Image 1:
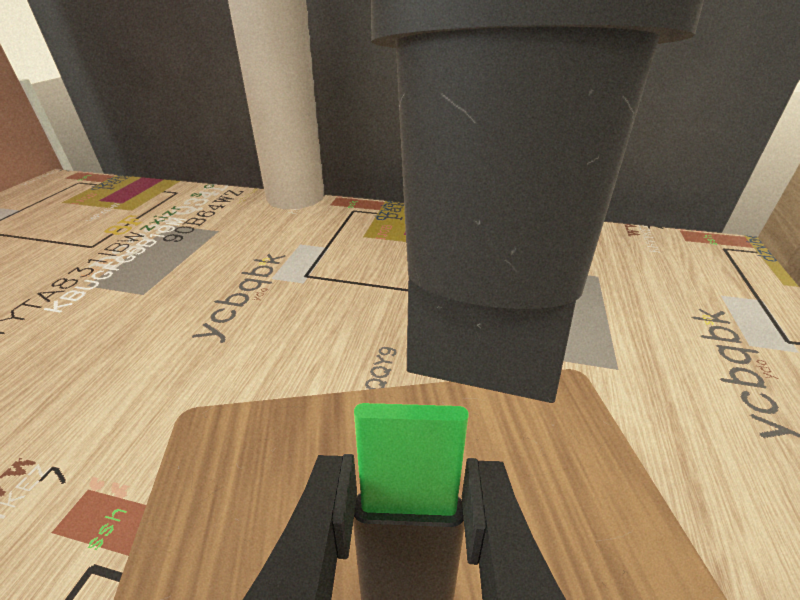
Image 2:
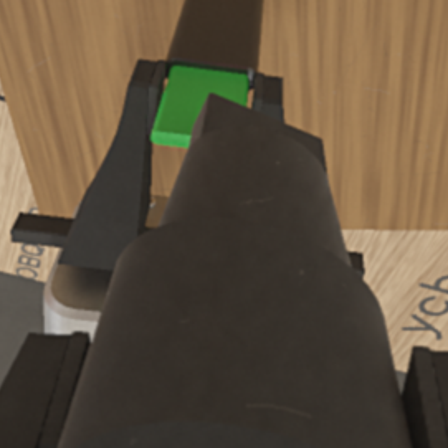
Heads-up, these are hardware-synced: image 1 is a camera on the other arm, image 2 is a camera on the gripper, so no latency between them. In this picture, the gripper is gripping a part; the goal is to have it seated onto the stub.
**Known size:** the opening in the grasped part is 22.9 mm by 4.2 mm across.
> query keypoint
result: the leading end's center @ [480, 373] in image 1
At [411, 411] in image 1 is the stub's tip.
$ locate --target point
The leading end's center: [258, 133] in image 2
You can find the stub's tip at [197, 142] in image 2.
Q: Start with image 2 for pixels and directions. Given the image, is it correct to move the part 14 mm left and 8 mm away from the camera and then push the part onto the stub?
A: No. Tilt the part's back end 7.3° away from the camera, pivoting on its leading end. Turn it 17.3° counterclockwise, as seen from its back end. Then make that move, and push it straight on.
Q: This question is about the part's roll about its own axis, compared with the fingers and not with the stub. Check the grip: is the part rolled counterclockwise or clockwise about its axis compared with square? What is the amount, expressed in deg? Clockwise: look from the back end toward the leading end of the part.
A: clockwise, 22.4°
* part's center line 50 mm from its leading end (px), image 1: [510, 107]
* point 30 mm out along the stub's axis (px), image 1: [413, 279]
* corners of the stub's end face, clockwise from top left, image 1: [355, 402], [467, 406], [468, 421], [353, 417]
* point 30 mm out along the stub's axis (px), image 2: [180, 228]
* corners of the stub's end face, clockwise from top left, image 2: [151, 130], [243, 142], [241, 154], [151, 143]
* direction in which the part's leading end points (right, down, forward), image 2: [0.00, -0.36, 0.93]
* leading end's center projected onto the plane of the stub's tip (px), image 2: [258, 124]
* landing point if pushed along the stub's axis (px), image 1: [479, 386]
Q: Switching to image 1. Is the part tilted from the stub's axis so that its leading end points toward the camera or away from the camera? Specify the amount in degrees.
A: toward, 7.3°
